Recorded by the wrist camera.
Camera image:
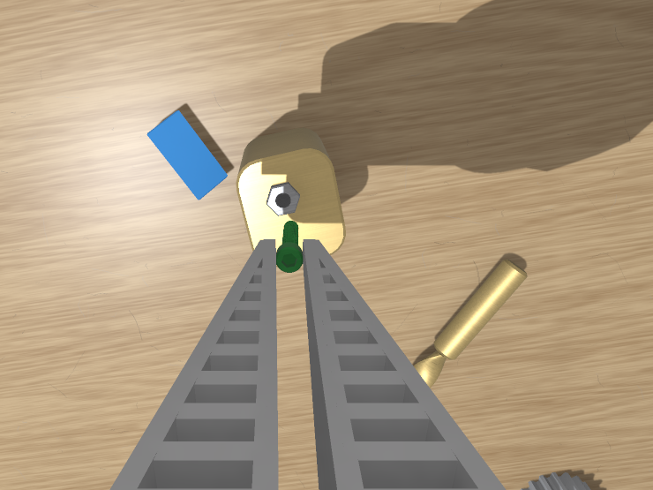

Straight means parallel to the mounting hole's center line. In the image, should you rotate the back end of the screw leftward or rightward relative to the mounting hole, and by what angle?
Rightward, 3°
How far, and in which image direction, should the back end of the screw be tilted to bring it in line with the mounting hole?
3° to the right
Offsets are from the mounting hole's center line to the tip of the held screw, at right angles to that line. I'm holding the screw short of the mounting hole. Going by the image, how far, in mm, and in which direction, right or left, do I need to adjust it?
2.0 mm, left
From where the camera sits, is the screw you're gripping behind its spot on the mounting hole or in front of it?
Behind
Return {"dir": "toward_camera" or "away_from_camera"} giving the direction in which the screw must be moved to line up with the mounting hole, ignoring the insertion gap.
{"dir": "toward_camera"}
